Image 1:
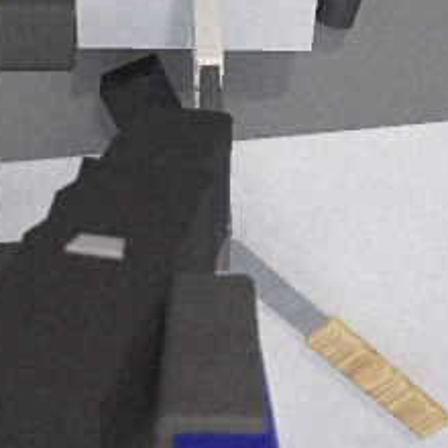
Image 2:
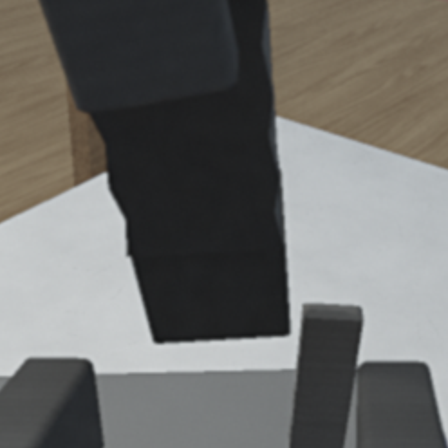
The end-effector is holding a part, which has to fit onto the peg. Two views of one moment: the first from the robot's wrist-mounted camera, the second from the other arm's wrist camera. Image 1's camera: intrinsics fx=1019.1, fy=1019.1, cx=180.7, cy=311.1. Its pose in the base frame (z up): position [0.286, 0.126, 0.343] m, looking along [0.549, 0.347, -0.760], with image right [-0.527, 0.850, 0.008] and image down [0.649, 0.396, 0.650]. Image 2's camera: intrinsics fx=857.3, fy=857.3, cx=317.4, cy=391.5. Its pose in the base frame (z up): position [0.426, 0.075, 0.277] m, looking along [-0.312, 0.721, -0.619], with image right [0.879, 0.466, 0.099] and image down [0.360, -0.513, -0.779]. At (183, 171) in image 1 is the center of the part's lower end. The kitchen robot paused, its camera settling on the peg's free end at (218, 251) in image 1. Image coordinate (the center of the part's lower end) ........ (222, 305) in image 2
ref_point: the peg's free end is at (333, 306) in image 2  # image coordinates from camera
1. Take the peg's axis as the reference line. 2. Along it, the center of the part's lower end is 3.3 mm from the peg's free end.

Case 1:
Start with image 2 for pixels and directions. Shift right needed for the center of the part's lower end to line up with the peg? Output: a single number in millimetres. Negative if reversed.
19
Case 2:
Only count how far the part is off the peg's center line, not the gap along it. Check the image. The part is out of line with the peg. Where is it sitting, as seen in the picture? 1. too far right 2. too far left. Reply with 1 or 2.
2
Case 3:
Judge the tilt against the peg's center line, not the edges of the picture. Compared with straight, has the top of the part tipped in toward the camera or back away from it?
It has tipped 15 degrees in toward the camera.
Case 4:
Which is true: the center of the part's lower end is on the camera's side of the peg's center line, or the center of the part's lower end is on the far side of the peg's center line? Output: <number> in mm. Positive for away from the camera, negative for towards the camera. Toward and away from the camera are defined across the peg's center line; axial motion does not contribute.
-8
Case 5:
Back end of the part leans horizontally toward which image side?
Left
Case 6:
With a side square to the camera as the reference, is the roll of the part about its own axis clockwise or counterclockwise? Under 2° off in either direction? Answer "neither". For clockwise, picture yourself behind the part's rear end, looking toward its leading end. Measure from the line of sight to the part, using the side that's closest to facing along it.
clockwise
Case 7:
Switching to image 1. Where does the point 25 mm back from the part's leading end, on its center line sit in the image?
(143, 242)
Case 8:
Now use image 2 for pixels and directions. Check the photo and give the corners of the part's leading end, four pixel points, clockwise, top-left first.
(156, 275), (288, 267), (292, 338), (151, 346)
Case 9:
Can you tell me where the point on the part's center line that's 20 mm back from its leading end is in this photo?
(207, 211)
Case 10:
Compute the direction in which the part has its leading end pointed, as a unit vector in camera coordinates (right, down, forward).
[0.02, 0.60, 0.80]
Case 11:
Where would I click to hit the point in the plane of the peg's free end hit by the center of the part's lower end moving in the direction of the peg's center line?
(221, 322)
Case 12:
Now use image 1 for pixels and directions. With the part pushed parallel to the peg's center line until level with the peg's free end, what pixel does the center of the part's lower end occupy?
(183, 160)
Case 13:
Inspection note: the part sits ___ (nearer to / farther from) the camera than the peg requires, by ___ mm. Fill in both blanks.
Nearer to, 20 mm
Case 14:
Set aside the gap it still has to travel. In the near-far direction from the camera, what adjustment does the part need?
Move it farther from the camera.
